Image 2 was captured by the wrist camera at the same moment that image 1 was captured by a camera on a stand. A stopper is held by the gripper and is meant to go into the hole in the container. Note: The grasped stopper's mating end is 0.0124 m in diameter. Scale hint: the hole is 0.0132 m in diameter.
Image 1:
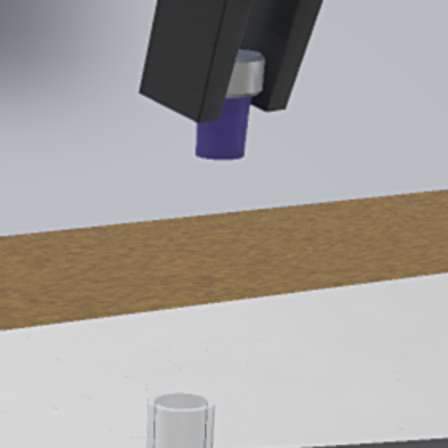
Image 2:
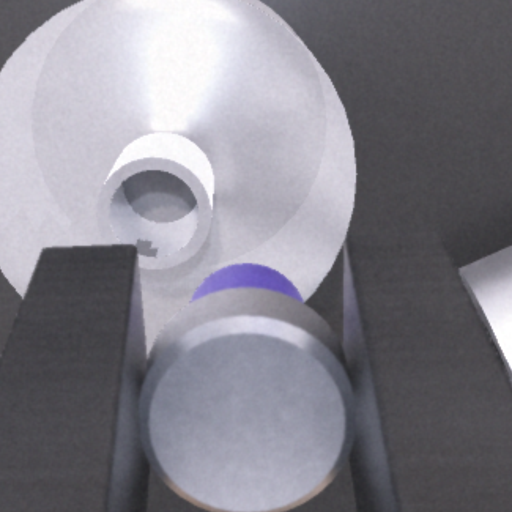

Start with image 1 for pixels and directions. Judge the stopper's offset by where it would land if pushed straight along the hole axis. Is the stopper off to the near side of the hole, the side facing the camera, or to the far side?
far
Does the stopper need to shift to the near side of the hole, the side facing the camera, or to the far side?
near
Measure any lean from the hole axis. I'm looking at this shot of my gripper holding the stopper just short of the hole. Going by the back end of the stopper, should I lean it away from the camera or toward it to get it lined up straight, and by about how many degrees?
Away from the camera, 2°
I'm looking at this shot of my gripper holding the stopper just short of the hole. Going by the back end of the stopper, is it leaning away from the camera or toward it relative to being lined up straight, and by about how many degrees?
Toward the camera, 2°
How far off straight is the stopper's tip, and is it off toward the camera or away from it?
2°, away from the camera
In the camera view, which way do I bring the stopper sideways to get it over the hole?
To the left
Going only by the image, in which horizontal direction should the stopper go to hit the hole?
Leftward
